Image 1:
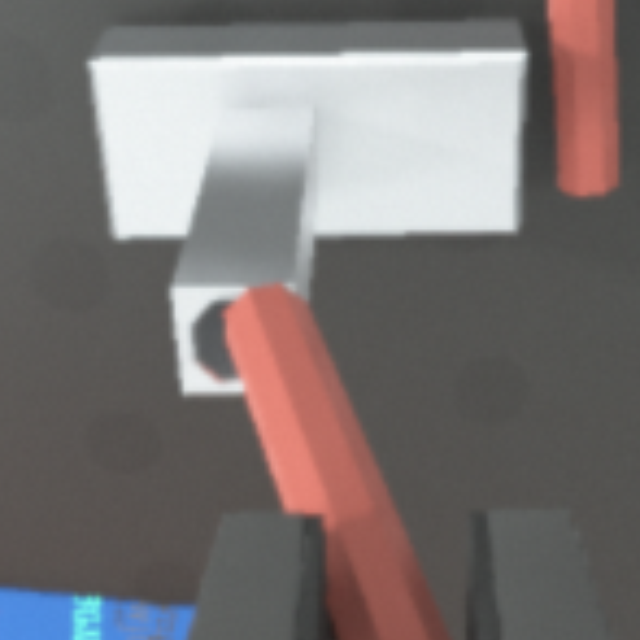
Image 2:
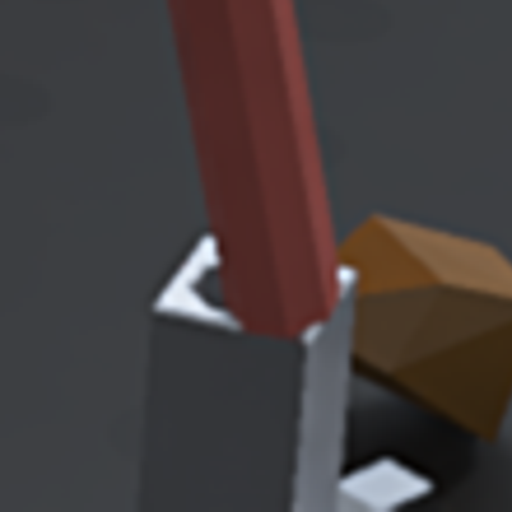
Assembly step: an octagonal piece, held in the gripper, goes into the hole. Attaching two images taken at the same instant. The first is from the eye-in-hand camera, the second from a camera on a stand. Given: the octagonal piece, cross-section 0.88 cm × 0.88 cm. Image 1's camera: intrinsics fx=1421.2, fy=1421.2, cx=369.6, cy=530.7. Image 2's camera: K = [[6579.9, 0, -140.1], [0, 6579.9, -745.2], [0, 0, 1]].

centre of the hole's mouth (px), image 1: [236, 342]
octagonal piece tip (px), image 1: [266, 320]
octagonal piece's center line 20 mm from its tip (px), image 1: [309, 432]
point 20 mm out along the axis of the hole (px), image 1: [219, 437]
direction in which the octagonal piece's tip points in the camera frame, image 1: [-0.26, -0.65, 0.71]
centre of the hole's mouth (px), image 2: [255, 287]
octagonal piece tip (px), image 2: [283, 298]
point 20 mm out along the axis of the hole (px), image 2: [272, 65]
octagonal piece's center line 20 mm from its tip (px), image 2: [248, 106]
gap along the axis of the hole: 1.6 mm
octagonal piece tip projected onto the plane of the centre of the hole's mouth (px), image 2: [282, 316]
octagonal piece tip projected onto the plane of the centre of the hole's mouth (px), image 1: [267, 313]

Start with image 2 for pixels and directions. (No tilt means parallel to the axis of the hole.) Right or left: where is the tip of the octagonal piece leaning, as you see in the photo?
right

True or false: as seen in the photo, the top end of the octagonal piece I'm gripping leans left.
True

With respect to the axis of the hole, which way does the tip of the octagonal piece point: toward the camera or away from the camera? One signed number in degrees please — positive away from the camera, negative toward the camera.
13

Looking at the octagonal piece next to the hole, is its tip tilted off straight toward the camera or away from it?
Its tip is tilted off away from the camera.

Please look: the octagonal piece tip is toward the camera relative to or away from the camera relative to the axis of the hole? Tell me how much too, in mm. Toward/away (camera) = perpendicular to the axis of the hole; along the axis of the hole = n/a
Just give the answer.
4.4 mm toward

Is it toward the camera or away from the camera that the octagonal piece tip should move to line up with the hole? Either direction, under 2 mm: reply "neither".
away

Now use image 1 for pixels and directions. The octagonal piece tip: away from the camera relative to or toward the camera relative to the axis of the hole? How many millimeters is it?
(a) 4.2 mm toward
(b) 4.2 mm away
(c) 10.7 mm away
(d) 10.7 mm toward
a

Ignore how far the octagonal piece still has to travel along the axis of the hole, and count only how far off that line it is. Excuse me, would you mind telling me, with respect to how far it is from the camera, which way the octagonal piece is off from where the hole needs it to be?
Too near the camera
